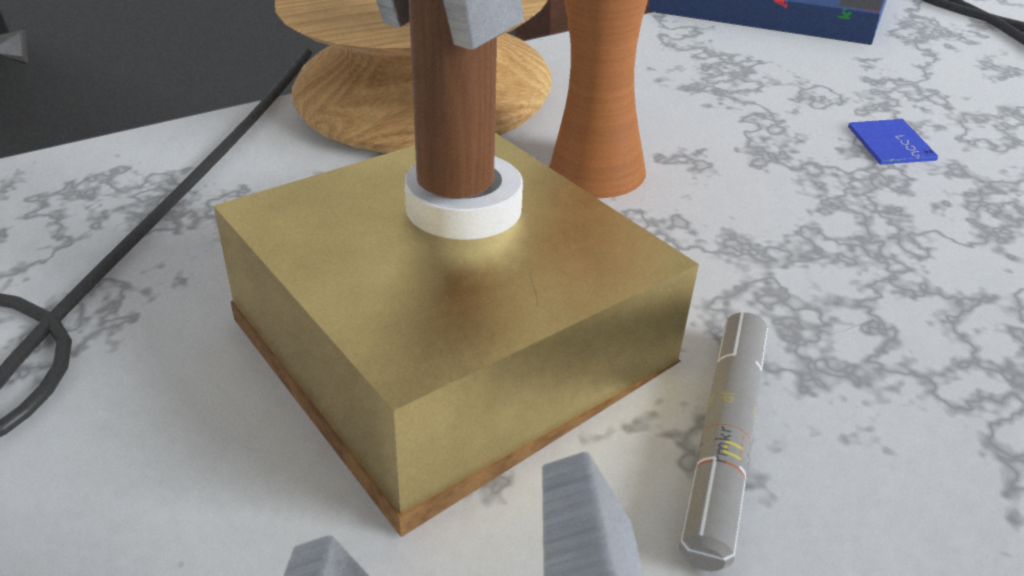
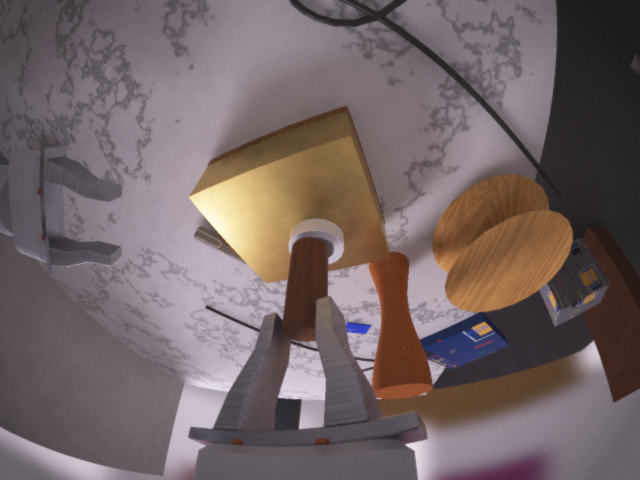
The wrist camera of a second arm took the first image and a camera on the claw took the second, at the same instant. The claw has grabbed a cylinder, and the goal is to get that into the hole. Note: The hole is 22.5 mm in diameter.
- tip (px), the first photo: (455,182)
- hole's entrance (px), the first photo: (463,178)
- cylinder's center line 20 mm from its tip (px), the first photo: (454,118)
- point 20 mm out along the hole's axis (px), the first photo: (464,115)
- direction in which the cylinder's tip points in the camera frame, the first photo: [-0.03, 0.80, 0.60]
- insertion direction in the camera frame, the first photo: [-0.04, 0.80, 0.60]
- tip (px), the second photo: (310,247)
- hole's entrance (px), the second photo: (316,249)
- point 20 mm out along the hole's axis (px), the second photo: (314,276)
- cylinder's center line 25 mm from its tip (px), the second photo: (307,281)
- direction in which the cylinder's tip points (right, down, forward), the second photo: [0.03, -0.73, 0.68]
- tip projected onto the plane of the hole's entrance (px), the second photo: (310,246)
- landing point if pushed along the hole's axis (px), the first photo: (455,185)
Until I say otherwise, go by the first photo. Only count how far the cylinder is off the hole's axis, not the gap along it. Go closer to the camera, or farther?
Farther.
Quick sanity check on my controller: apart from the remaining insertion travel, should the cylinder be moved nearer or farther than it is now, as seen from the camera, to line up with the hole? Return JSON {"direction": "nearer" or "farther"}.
{"direction": "farther"}
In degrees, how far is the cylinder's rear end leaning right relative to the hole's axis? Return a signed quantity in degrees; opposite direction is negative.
-1
